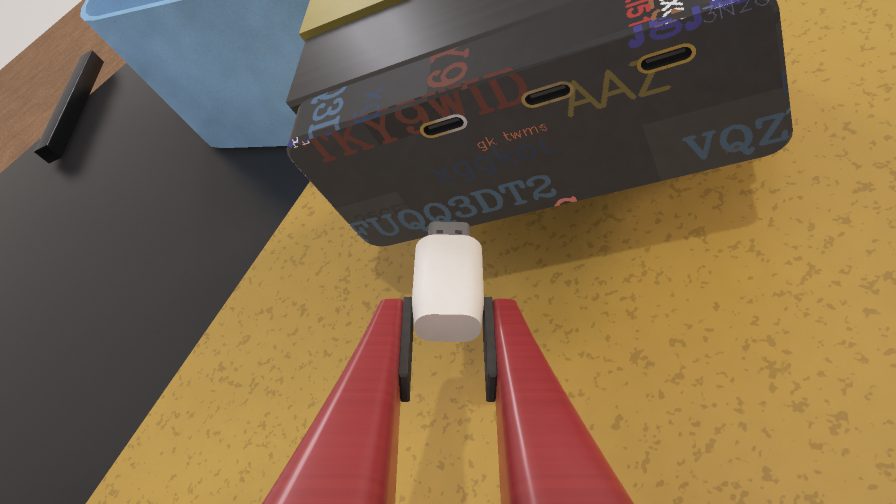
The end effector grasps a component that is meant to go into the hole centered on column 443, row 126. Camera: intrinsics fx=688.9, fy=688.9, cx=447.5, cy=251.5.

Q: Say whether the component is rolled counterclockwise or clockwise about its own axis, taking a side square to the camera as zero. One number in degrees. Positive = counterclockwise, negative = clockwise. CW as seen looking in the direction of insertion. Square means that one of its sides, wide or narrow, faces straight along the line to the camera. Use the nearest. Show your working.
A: Across its leading end, its midline runs from [428, 225] to [469, 226]
Square to the camera, that would run from [428, 225] to [469, 226]
So it's rolled about 0°
=> 0

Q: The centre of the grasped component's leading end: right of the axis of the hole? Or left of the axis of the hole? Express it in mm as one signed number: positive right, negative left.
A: 3.2

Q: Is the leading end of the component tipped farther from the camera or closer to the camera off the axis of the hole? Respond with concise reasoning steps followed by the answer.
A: Leading end at [449, 225]
20 mm back along its center line: [448, 297]
If it were straight, that would be at [440, 310]
The difference has a component of 12.1 px closer to the camera
At about 2.94 px/mm, that's 12.1 / 2.94 = 4.1 mm
Its tail end leans asin(4.1 / 20) = 12° that way, so its leading end points farther from the camera
=> Farther

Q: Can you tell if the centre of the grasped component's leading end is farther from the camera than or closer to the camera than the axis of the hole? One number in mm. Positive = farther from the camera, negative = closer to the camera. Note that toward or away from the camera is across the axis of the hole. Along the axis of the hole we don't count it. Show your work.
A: Leading end at [449, 225], hole at [443, 126]
Gap along the axis ≈ 13.7 mm
Pushed straight in, it lands at [453, 175]
Its miss has a component of 48.0 px farther from the camera
Scale that way ≈ 3.47 px/mm
Offset = 48.0 / 3.47 = 13.8 mm
=> 13.8

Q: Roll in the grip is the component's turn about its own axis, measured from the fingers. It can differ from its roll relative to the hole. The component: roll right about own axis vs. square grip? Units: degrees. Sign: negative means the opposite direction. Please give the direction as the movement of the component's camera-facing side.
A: 1

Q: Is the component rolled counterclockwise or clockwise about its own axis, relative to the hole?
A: Clockwise

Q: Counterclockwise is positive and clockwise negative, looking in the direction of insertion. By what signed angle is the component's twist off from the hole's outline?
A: -26°

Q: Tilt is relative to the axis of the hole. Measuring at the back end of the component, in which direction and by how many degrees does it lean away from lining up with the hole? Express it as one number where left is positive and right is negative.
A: -3°

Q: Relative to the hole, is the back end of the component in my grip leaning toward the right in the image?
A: Yes
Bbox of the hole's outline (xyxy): [423, 116, 463, 135]
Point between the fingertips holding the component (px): [447, 310]
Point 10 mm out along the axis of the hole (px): [439, 163]
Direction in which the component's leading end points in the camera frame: [0.01, -0.67, 0.75]
